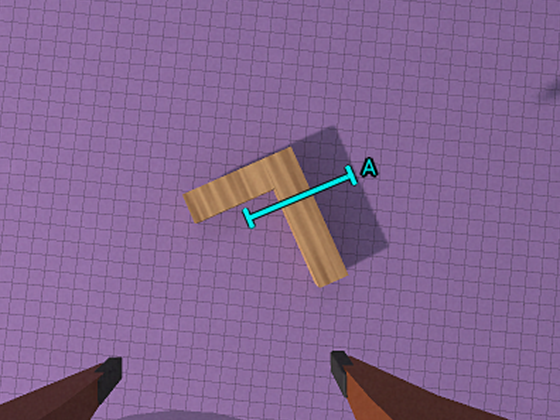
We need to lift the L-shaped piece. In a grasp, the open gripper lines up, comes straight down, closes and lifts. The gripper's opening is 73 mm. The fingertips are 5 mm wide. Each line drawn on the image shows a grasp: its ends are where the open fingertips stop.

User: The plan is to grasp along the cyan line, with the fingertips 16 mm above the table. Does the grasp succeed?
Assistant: Yes
